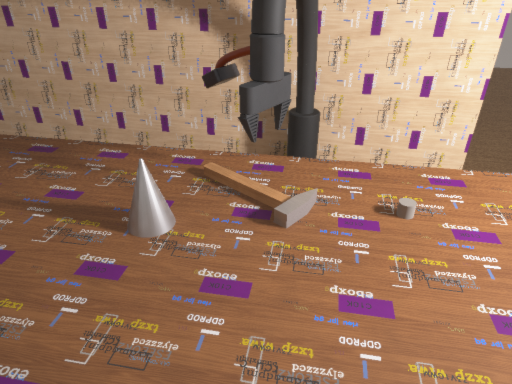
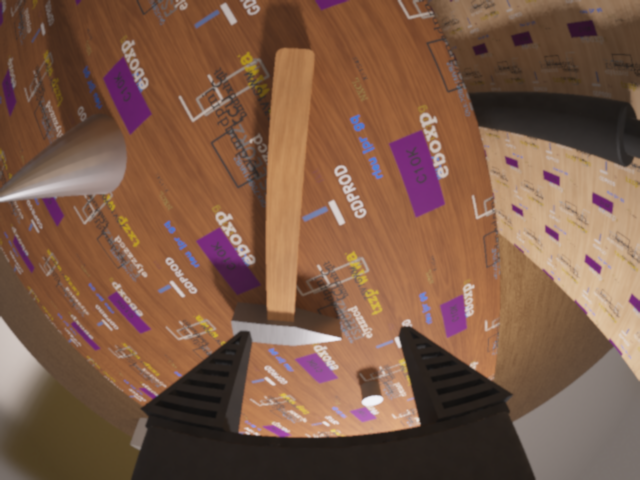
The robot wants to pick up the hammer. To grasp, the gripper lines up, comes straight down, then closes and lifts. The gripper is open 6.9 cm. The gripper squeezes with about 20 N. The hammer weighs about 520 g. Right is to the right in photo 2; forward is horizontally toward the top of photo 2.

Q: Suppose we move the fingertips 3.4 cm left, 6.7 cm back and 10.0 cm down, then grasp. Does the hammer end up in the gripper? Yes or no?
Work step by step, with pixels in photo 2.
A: Open fingertips: (247, 302) and (320, 302)
Their height above the table: 0.9 cm
Way in: clear.
The fingers overlap it by 1.1 cm from their tips.
Width at the pads: 2.5 cm
Once gripped, the pads press on it about 5° from head-on.
Weight: about 520 g
Center of mass: (278, 314), 1.2 cm horizontally from the middle of where it's gripped
The pads can hold that.
Answer: Yes
